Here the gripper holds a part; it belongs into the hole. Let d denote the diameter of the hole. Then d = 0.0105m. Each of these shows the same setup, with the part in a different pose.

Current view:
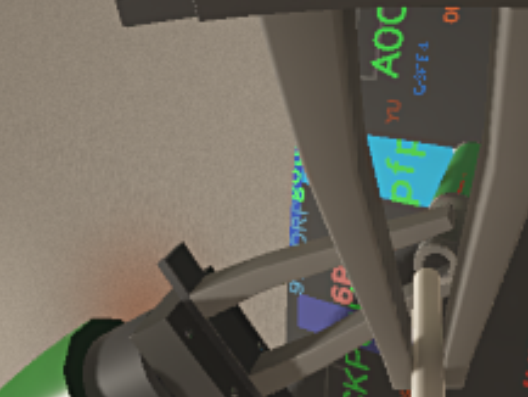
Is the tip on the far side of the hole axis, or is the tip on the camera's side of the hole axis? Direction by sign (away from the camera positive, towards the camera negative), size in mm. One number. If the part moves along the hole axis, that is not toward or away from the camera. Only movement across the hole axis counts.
-0.3
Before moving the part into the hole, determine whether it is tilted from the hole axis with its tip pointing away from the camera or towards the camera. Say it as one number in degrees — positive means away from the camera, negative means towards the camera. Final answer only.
4
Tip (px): [427, 279]
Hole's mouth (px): [436, 266]
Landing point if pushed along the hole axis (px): [432, 264]
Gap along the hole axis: 11.0 mm

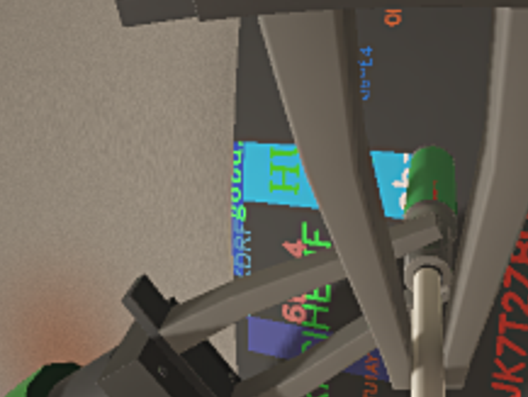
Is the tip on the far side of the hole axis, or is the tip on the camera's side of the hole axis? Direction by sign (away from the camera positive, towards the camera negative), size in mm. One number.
0.0
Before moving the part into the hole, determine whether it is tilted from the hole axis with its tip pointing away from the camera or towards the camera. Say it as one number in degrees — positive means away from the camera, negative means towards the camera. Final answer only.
0
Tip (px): [427, 279]
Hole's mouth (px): [428, 277]
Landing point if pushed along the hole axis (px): [427, 277]
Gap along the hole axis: 1.4 mm

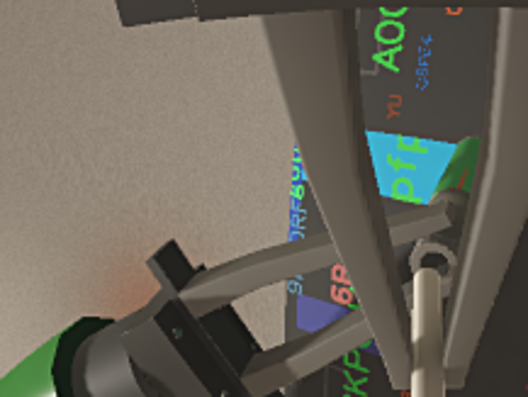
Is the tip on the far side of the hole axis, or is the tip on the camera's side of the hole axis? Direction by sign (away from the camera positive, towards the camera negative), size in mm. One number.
5.9
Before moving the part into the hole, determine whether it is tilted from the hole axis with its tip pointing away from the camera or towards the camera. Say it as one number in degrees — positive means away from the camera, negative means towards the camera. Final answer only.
4
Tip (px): [427, 279]
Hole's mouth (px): [434, 264]
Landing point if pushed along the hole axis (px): [427, 277]
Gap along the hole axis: 1.1 mm

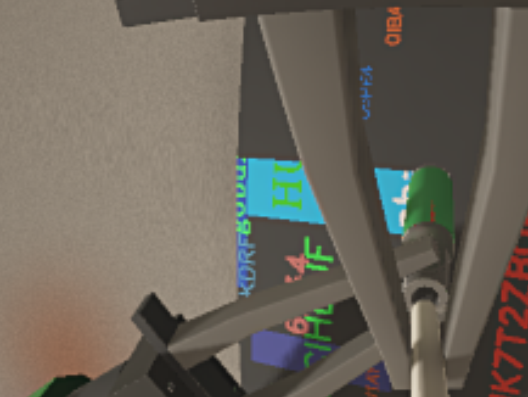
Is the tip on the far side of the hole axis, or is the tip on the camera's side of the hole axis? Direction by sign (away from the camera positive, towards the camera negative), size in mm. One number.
1.4
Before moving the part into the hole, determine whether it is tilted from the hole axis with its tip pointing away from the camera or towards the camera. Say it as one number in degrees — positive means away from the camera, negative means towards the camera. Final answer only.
16
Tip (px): [424, 312]
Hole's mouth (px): [425, 298]
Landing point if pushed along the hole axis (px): [425, 302]
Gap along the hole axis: 7.0 mm
